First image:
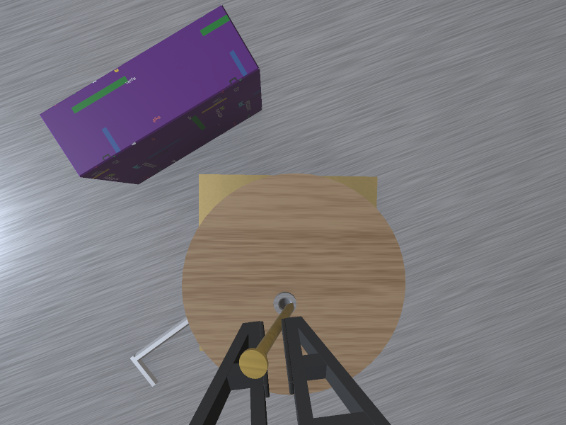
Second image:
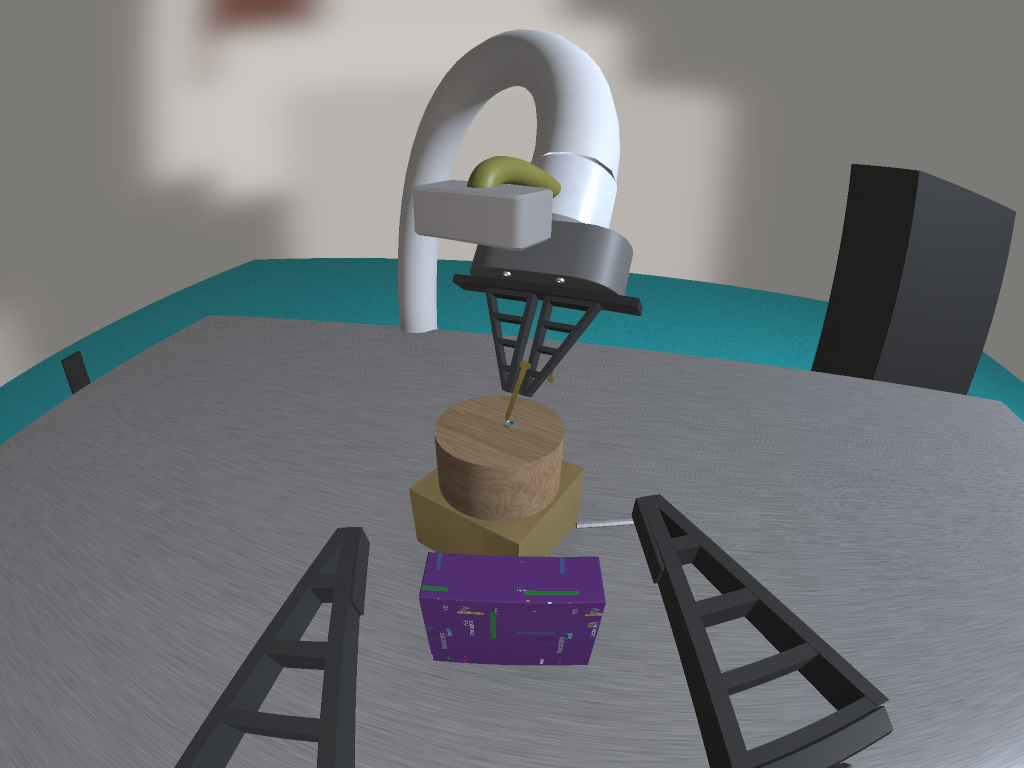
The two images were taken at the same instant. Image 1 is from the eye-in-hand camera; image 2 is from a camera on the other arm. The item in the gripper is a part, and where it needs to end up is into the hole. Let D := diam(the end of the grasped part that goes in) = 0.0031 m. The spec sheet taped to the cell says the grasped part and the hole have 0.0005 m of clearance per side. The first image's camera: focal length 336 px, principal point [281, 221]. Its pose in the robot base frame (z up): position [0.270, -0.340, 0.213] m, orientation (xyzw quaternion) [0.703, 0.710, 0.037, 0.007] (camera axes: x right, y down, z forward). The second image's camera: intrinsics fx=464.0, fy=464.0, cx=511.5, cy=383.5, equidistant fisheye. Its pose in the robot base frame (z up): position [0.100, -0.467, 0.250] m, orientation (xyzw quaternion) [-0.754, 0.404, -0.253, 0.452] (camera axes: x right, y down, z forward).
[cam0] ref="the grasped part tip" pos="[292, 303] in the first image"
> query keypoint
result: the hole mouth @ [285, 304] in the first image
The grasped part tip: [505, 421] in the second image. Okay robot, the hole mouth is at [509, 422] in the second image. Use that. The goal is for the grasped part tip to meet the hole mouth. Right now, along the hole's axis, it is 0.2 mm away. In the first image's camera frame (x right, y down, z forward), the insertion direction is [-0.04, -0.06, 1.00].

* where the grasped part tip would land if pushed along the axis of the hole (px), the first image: [292, 303]
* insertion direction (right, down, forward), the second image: [-0.02, 0.89, 0.46]
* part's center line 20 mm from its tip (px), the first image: [278, 324]
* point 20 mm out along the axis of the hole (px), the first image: [288, 324]
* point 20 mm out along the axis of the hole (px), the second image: [510, 394]
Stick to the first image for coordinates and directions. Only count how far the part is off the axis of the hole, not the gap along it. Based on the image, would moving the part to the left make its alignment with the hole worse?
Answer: No
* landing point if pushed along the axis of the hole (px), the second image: [505, 421]
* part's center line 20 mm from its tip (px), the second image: [514, 396]
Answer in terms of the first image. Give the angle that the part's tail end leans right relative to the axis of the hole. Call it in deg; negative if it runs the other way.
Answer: -16
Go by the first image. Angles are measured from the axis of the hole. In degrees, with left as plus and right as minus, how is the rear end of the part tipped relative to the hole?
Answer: +16°
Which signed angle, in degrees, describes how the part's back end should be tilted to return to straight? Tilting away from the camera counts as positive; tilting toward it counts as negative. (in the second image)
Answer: +8°
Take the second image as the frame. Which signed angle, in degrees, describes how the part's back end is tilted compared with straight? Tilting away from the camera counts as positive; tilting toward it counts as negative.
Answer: -8°
